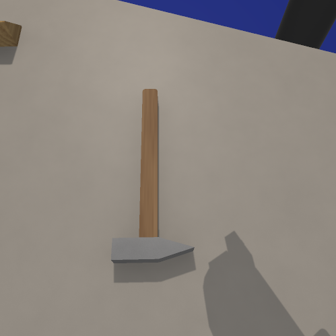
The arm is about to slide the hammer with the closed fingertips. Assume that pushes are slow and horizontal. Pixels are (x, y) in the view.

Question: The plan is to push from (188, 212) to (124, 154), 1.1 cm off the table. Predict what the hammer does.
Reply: It slides, and turns counterclockwise by about 25° (seen from above).
